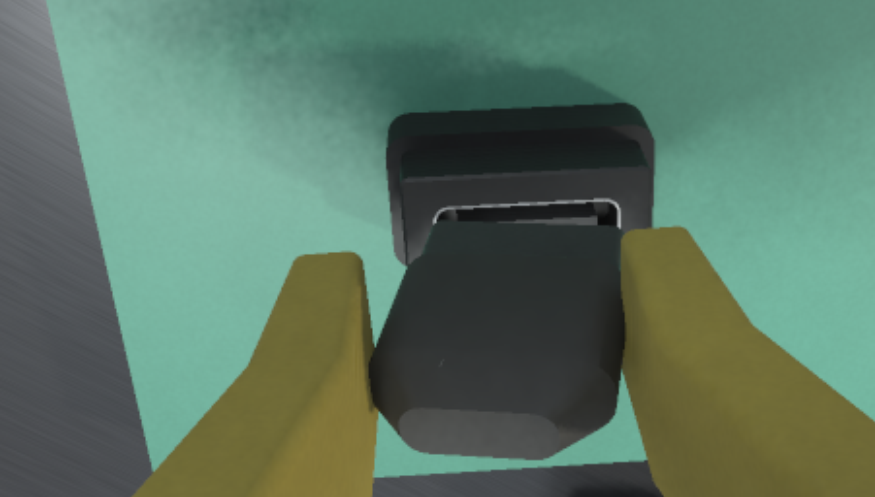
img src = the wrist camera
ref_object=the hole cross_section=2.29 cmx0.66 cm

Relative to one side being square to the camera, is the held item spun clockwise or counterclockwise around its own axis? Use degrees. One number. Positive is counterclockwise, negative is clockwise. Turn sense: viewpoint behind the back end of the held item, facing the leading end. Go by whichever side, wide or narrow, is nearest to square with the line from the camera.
15

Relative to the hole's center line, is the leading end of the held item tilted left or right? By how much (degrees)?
right, 13 degrees

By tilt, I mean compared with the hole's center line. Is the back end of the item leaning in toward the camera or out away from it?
away

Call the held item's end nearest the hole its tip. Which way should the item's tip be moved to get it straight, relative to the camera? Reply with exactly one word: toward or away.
away

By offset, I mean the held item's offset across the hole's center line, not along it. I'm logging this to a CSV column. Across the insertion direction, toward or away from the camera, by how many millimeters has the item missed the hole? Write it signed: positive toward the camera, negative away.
4

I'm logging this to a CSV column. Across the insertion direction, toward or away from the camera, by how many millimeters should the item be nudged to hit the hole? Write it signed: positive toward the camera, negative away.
-4

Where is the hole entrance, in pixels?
(527, 229)

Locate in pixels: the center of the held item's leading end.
(528, 244)

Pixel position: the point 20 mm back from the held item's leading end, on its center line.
(500, 351)

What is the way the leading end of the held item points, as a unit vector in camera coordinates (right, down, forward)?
[0.14, -0.60, 0.78]

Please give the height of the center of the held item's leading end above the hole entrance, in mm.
13 mm

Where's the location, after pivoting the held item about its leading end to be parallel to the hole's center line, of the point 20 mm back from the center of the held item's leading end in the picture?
(542, 329)

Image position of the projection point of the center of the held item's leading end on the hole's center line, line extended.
(535, 275)

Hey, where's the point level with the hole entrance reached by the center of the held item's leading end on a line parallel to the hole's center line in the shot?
(520, 199)
